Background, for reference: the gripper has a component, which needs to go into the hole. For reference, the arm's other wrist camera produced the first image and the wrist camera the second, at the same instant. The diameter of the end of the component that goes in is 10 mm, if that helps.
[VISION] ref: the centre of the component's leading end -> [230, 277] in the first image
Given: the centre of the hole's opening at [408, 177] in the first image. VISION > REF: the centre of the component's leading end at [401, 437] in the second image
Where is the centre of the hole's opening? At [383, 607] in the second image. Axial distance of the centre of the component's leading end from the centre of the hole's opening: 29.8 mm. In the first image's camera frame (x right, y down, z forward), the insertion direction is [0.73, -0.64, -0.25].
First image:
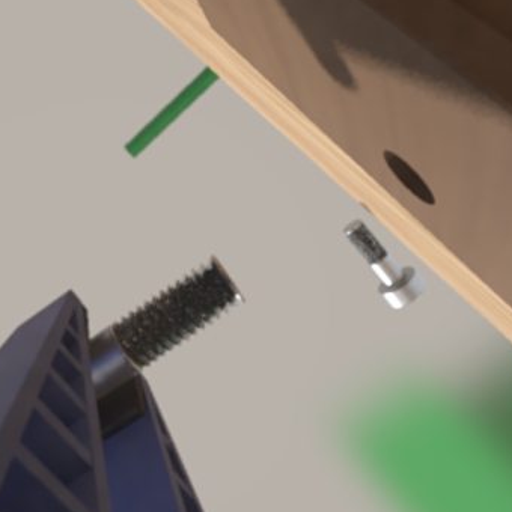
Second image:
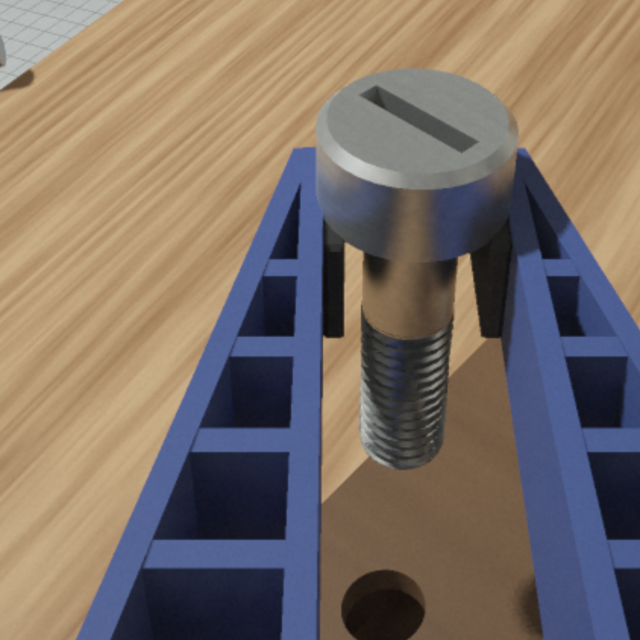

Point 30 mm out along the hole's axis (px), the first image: [252, 305]
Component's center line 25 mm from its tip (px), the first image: [108, 359]
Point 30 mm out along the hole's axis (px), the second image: [358, 459]
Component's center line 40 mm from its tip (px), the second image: [415, 164]
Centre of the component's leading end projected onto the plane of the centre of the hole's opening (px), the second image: [420, 585]
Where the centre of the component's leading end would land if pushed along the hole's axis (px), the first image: [382, 149]
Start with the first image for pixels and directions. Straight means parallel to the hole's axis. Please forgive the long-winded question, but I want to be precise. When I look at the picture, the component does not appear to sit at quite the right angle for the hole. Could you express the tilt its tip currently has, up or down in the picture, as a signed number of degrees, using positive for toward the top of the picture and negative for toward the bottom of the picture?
-6.1°
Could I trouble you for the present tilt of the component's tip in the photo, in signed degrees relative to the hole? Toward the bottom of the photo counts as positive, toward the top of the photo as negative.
+6.1°
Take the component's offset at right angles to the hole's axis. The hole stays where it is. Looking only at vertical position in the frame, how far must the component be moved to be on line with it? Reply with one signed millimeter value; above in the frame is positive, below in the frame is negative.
-5.8 mm
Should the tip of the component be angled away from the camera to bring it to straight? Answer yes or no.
no
